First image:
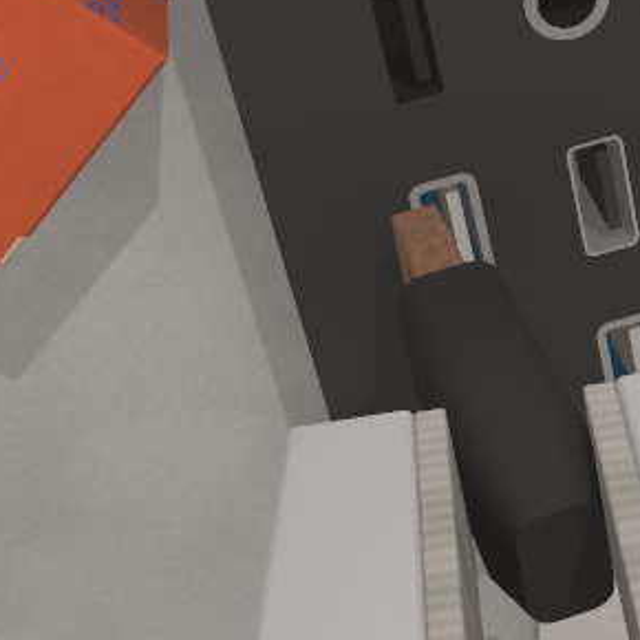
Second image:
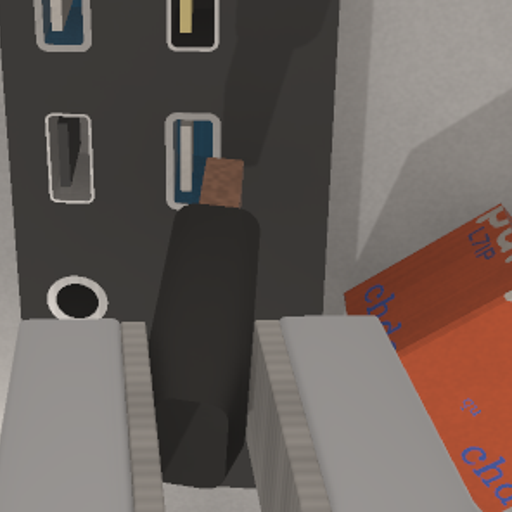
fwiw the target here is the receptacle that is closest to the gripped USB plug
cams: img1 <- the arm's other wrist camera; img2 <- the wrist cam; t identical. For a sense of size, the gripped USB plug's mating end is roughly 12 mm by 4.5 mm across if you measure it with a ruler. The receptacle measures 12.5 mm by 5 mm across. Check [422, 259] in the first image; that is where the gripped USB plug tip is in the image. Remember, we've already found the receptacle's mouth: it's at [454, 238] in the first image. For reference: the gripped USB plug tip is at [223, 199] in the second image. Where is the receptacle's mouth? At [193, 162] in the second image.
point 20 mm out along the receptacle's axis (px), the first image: [499, 359]
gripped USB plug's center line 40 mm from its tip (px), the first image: [564, 559]
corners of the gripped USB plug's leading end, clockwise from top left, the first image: [389, 214], [434, 202], [454, 303], [411, 315]
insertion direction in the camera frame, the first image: [-0.15, -0.36, 0.92]
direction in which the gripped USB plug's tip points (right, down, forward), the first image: [-0.22, -0.35, 0.91]
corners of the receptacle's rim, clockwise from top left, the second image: [173, 119], [212, 120], [212, 204], [173, 203]
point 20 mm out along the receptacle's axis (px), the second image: [188, 257]
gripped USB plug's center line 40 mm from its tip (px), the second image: [190, 440]
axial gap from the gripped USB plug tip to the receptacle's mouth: 5.1 mm
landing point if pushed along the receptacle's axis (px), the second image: [223, 177]
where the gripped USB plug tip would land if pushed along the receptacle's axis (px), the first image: [413, 231]

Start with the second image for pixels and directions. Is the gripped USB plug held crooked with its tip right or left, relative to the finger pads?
right

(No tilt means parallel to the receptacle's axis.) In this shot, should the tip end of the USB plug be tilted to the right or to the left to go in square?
It should be tilted to the left.

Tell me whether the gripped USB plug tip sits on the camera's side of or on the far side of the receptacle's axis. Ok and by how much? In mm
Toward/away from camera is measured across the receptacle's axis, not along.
far side, 2.0 mm

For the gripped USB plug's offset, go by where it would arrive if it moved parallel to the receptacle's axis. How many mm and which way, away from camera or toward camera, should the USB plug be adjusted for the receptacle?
2.0 mm toward the camera.

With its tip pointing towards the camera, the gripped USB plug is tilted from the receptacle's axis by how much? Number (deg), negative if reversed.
0

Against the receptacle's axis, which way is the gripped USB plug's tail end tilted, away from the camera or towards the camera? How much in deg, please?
0°

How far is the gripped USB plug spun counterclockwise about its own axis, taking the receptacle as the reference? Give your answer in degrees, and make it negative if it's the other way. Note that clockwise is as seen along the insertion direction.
-2

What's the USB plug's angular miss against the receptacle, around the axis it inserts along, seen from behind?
2 degrees clockwise
